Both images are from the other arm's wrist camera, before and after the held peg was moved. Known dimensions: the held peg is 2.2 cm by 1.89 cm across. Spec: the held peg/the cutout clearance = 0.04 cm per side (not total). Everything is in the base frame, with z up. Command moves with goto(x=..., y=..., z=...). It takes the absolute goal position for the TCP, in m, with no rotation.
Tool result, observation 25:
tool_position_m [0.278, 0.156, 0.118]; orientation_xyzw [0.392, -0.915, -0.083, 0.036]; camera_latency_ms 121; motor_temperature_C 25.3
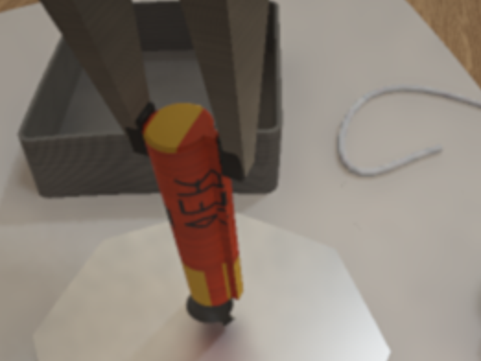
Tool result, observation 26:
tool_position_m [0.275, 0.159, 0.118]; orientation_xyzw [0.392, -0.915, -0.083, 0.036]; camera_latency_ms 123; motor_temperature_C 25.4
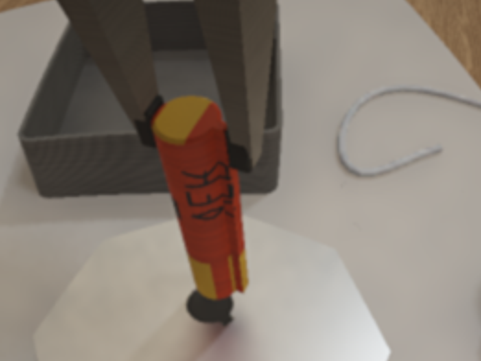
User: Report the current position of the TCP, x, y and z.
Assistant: [0.275, 0.159, 0.118]
